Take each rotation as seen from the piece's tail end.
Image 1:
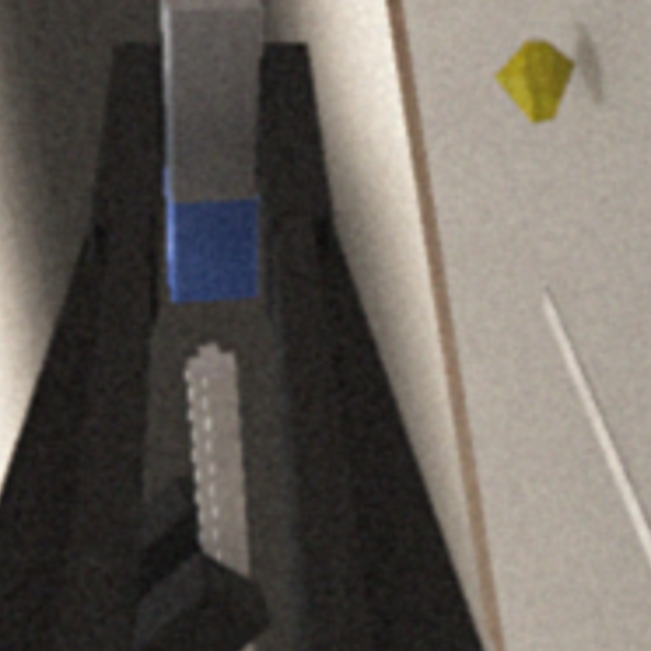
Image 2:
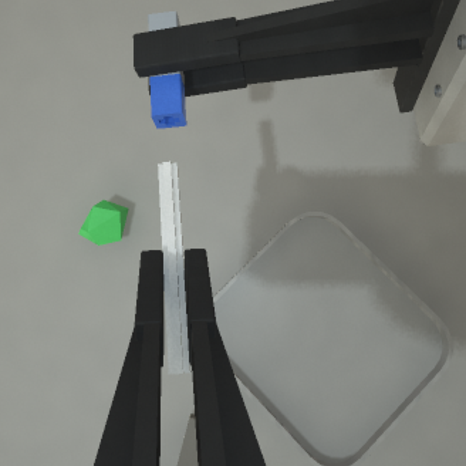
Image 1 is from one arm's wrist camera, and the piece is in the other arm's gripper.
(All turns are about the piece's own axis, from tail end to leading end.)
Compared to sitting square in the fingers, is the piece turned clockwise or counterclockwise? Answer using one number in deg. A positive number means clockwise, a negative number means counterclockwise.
-6
